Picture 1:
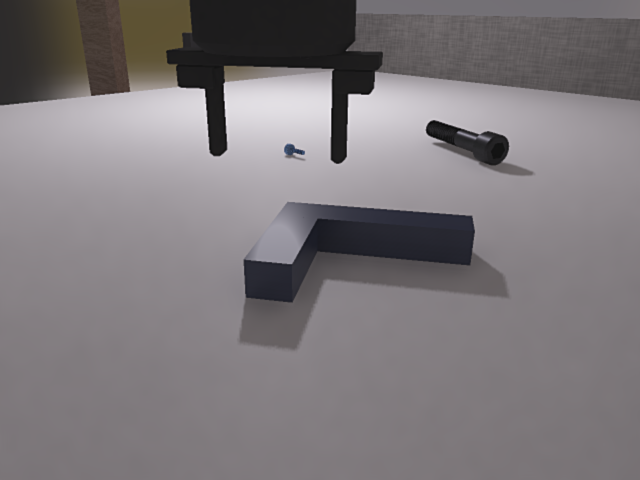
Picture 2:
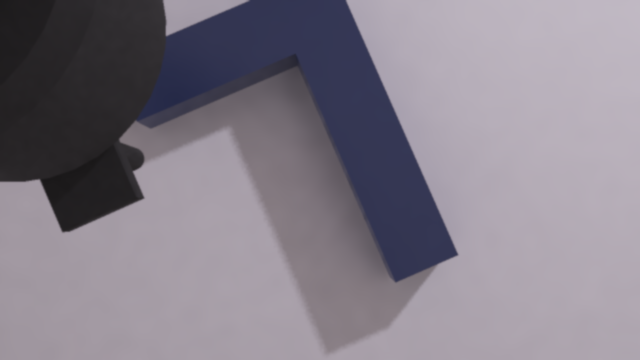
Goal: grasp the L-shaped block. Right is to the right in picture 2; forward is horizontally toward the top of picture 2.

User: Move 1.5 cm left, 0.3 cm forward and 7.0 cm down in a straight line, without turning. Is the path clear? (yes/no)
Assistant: yes
